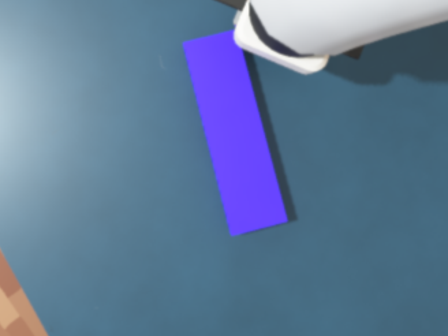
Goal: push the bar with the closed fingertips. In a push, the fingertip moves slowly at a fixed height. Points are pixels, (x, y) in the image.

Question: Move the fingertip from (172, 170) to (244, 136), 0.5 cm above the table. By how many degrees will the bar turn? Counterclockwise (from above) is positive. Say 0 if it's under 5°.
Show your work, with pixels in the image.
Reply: In the image, it goes mostly right.
The center of mass is at (233, 129).
The push's line passes below the center of mass.
Pushing right, below the center of mass, turns it counterclockwise.
Answer: 32
